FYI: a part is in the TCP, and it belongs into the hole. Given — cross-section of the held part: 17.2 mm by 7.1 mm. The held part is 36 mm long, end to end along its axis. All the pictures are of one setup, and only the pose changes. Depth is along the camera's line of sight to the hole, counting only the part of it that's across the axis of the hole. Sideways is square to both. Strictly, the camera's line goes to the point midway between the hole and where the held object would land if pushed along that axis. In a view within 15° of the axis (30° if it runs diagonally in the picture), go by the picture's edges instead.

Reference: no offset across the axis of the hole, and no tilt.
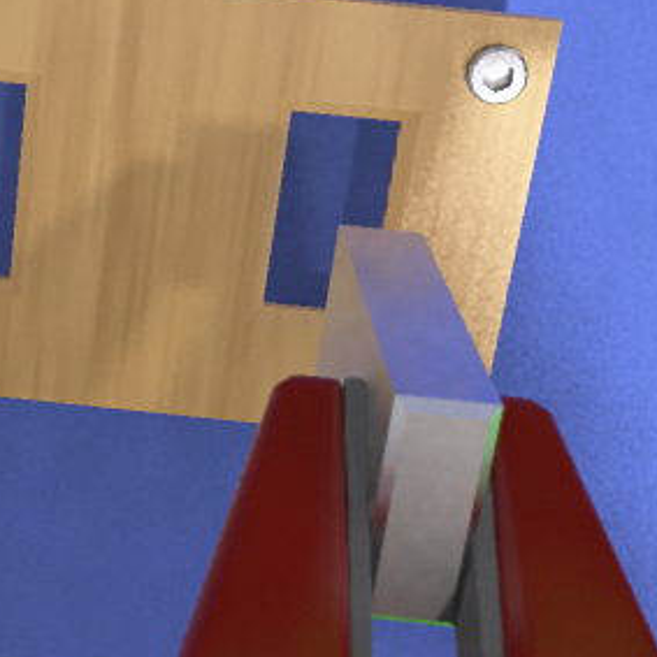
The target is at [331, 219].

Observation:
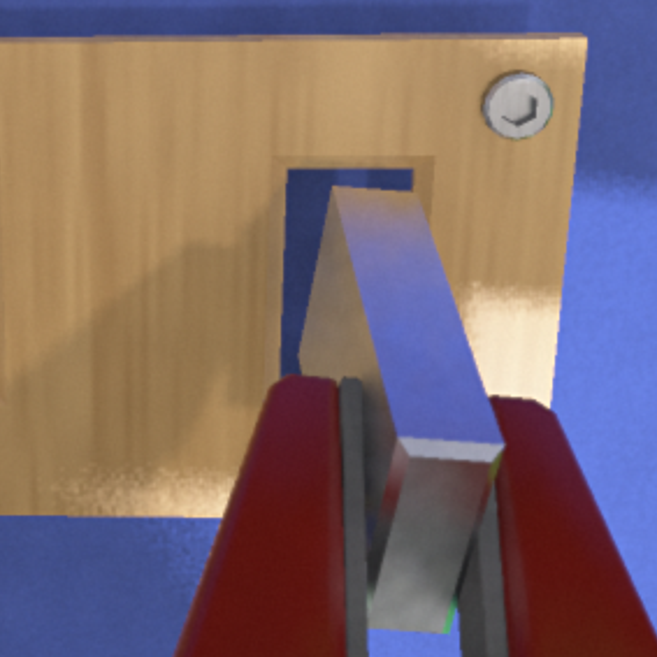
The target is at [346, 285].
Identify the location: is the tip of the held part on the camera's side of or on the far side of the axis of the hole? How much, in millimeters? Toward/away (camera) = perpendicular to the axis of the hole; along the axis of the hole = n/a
2.8 mm to the camera's side
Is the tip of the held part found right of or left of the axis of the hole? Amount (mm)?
1.0 mm right
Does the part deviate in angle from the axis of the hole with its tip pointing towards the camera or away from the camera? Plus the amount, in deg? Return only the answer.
11° towards
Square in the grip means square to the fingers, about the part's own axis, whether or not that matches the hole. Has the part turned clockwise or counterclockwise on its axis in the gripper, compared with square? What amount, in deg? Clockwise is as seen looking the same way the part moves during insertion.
0°
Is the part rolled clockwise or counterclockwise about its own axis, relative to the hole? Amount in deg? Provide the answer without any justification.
6° clockwise

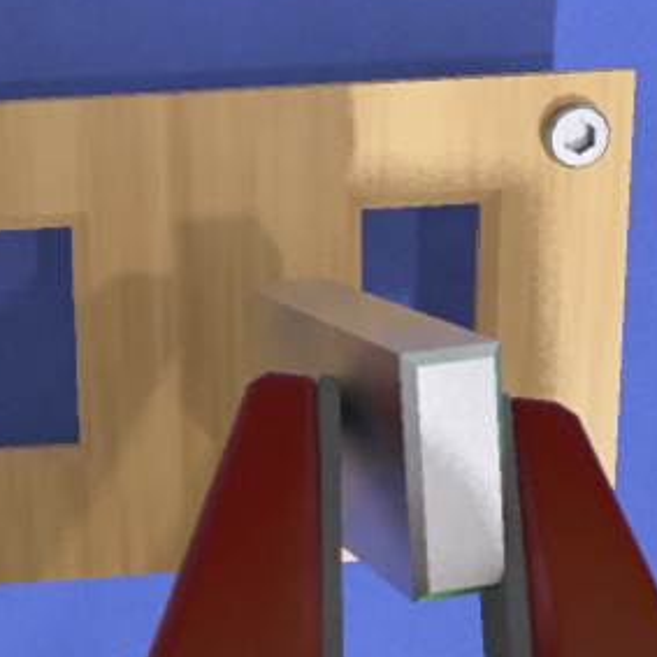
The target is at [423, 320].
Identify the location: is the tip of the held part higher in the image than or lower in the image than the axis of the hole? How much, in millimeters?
2.3 mm lower
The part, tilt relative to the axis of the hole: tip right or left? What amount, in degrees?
7° left
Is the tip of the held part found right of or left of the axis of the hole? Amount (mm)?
14.7 mm left
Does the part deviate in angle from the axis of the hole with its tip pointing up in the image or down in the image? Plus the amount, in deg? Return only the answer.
7° down
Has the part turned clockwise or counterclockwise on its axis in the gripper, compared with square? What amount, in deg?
11° counterclockwise
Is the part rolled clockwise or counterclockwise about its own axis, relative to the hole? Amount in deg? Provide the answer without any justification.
2° counterclockwise

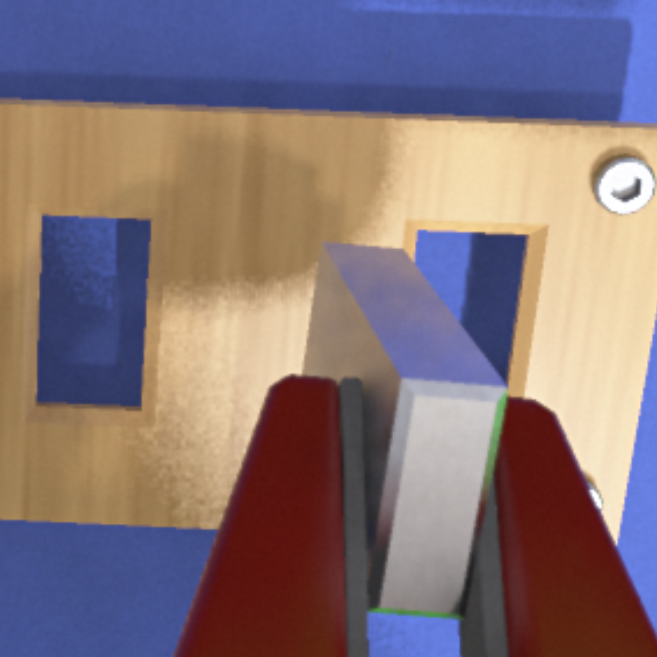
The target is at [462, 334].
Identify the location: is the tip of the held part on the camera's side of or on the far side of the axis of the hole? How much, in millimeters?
14.5 mm to the camera's side
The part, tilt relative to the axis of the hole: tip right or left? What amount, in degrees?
4° left
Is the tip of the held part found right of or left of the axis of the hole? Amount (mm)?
10.0 mm left
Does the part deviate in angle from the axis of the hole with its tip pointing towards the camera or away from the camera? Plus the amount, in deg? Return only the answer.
2° away
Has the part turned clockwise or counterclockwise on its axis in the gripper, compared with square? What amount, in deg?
0°
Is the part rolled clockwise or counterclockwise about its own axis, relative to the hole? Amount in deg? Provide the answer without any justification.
3° clockwise

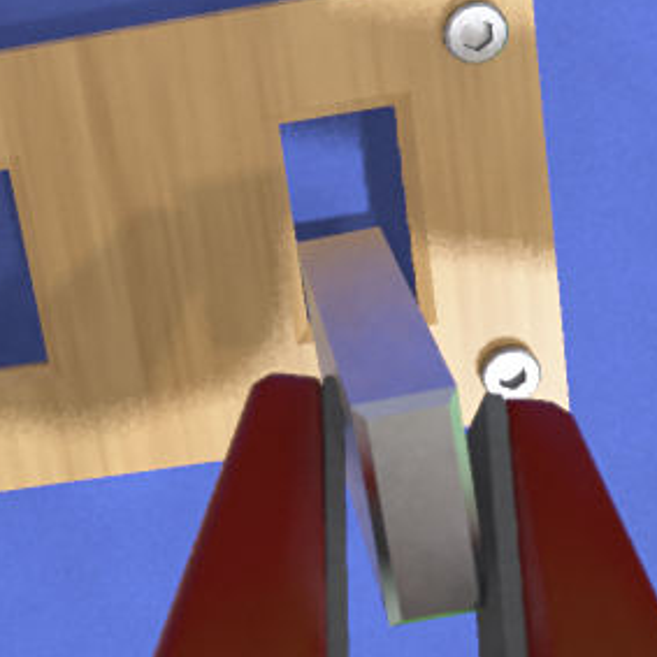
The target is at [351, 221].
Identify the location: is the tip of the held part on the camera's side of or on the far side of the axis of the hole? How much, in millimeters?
2.1 mm to the far side
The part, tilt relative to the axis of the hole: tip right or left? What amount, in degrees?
2° left
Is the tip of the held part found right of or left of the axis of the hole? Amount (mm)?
2.7 mm left
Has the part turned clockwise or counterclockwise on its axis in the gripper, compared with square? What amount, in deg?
18° counterclockwise
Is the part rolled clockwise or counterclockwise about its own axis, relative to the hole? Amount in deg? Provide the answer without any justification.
2° counterclockwise

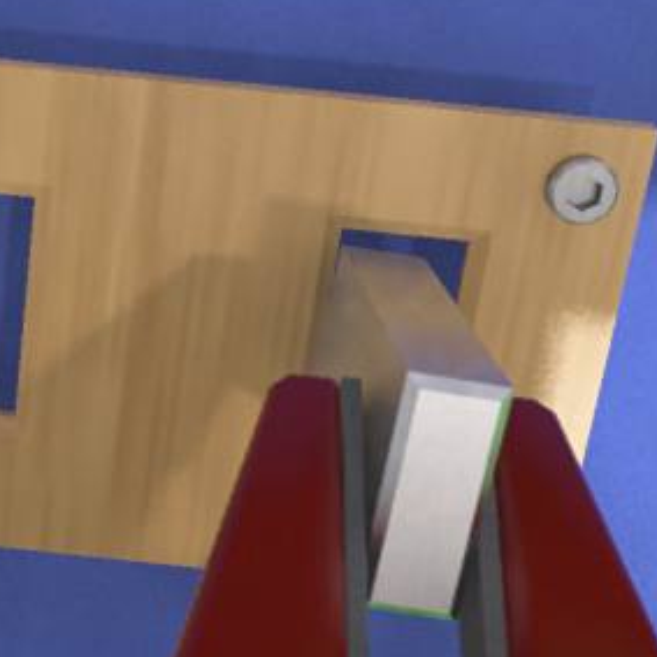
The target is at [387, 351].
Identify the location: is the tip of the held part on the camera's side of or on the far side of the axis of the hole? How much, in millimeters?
2.0 mm to the camera's side
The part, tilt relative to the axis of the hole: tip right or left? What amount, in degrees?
3° left
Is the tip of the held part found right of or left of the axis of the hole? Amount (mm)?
1.9 mm left
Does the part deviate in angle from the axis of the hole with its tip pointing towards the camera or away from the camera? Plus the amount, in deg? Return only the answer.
5° away
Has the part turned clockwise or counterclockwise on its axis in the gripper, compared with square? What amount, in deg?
3° clockwise
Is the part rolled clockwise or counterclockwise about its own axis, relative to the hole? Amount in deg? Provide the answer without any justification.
3° clockwise
